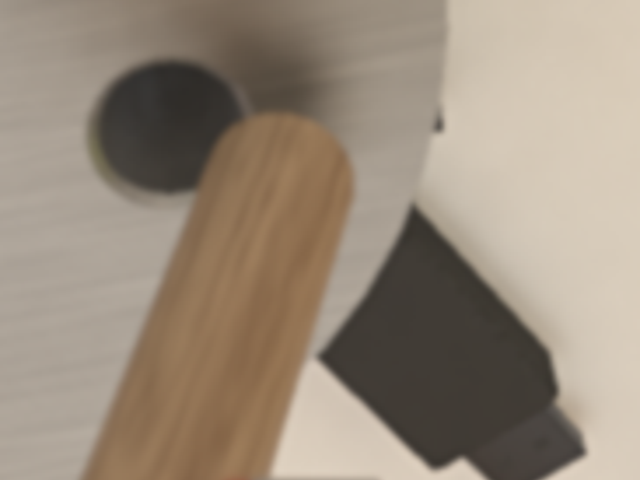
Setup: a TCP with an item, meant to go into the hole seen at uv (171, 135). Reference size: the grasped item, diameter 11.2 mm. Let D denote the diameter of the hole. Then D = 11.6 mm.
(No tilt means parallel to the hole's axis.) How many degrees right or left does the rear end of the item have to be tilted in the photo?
14° right.
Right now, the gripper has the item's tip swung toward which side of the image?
Right
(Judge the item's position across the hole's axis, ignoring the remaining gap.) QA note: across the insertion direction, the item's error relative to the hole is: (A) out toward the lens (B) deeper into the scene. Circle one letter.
B
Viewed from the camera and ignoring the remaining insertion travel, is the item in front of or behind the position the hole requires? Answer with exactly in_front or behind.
behind
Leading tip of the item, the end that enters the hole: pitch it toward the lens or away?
Toward the lens
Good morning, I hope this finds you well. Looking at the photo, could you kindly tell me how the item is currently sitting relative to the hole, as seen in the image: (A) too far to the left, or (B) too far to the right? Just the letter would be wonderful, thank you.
B
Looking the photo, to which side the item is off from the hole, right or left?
Right
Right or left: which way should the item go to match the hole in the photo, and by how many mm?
Left, 8.5 mm
